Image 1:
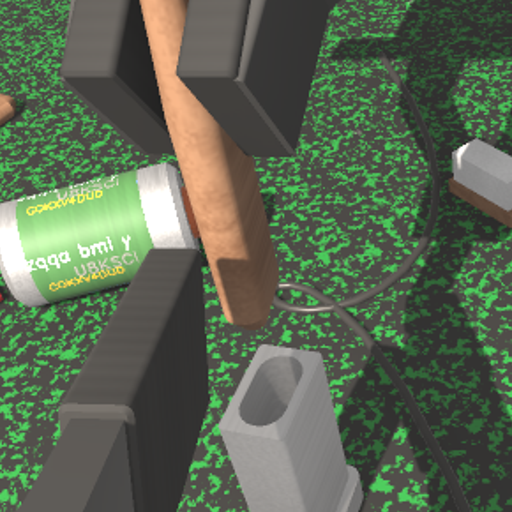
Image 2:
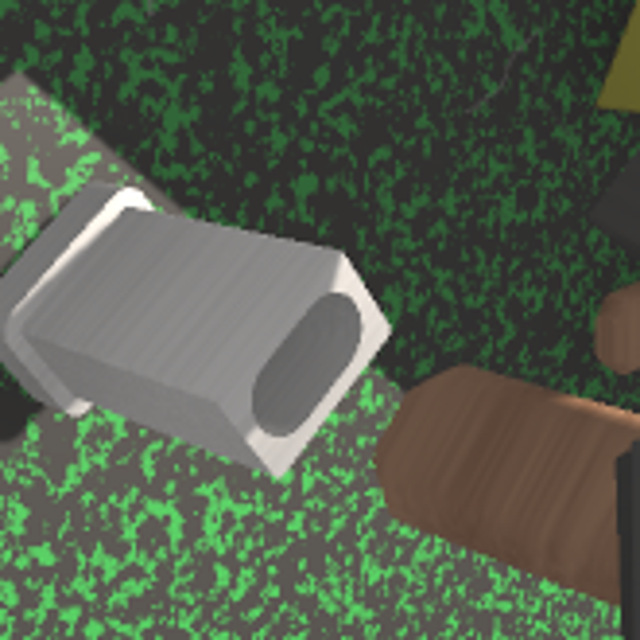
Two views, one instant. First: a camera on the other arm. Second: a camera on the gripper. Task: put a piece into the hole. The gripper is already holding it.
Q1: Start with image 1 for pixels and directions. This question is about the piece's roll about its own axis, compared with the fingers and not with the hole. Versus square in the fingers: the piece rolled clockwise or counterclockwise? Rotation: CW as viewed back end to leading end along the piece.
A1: counterclockwise
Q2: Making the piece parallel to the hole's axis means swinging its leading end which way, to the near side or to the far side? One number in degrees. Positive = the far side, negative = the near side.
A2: 1
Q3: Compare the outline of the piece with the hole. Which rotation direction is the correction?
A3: Clockwise
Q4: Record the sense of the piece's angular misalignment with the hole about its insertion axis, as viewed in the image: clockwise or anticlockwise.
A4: anticlockwise
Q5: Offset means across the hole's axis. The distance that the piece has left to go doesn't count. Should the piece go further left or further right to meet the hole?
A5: left
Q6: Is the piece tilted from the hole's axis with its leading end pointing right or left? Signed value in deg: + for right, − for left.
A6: -1
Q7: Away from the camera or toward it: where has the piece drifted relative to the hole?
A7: Away from it
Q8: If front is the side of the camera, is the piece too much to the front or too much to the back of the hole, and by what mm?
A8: Too much to the back, 3.3 mm.
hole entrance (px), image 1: x=271, y=389
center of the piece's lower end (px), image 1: x=257, y=311
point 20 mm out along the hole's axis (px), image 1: x=246, y=305
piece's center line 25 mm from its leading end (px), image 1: x=223, y=182
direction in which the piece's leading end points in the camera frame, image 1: [0.14, 0.72, 0.68]
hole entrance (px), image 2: x=308, y=364
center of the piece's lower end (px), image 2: x=403, y=432
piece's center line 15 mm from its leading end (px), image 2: x=532, y=477
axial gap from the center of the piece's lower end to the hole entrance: 15.3 mm
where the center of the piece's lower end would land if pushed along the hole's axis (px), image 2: x=290, y=396
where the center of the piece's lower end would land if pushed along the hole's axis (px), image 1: x=275, y=374
